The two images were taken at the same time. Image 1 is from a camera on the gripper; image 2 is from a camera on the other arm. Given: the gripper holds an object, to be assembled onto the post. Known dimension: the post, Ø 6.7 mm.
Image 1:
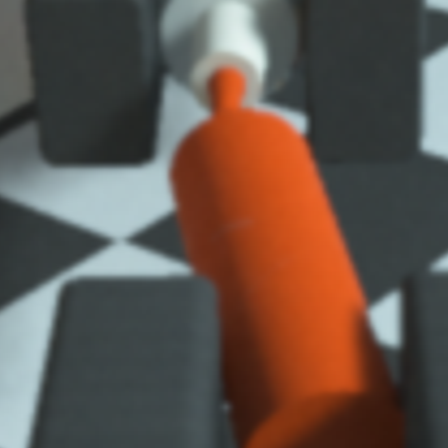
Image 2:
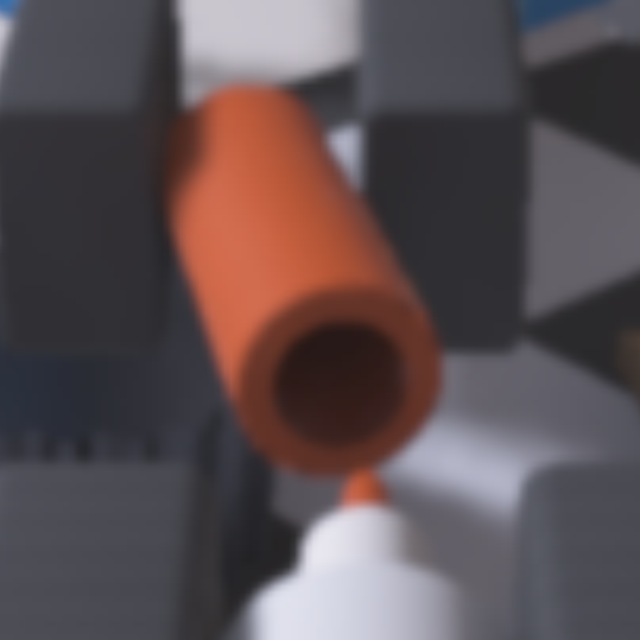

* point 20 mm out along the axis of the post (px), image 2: x=367, y=301
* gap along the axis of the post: 9.7 mm
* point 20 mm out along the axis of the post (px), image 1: x=217, y=240
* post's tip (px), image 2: x=367, y=489
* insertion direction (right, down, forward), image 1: [-0.01, -0.60, 0.80]
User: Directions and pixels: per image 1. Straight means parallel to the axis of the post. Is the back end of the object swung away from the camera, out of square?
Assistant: Yes
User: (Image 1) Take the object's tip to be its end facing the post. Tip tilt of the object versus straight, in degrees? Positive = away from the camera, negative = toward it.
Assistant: -4°
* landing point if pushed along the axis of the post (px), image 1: x=241, y=113
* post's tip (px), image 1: x=224, y=118
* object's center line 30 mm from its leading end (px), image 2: x=255, y=192
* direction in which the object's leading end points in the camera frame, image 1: [-0.19, -0.65, 0.73]
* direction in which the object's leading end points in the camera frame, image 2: [0.18, 0.48, -0.86]
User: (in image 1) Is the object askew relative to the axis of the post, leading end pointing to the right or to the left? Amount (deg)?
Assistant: left, 11°
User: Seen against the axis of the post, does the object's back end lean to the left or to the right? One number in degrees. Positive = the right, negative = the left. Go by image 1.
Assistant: 11
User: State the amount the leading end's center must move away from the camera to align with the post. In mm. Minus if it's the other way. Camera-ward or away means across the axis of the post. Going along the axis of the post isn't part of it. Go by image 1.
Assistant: 0.5
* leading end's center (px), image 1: x=238, y=169
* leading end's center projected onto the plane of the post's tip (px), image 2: x=338, y=482
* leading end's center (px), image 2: x=340, y=384
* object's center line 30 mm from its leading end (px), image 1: x=315, y=416
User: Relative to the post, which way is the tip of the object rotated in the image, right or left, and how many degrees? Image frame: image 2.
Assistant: Right, 10 degrees
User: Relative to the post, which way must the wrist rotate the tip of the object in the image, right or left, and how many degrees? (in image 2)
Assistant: Left, 10 degrees
